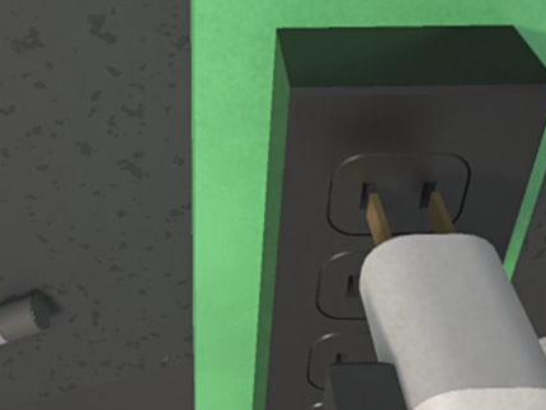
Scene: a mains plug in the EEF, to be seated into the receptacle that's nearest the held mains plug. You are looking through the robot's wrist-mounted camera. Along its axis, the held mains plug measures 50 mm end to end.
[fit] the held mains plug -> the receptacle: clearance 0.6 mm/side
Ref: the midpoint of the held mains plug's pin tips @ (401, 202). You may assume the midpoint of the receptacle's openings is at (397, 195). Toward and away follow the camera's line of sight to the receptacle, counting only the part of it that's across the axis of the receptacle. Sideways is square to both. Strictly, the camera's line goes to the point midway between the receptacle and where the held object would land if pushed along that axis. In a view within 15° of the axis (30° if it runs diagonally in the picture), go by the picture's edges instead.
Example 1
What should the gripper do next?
It's lined up and straight, so push it straight in.
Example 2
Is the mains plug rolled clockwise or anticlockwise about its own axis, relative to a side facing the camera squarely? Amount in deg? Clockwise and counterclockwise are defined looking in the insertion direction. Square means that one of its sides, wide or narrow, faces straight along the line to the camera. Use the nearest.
Clockwise, 22.3°
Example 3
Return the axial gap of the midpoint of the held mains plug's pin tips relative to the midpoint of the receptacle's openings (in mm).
2.2 mm
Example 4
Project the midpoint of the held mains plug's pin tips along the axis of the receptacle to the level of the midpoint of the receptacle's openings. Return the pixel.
(399, 195)
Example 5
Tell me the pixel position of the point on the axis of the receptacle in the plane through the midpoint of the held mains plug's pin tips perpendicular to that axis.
(400, 203)
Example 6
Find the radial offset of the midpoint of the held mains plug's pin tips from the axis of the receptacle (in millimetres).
0.3 mm
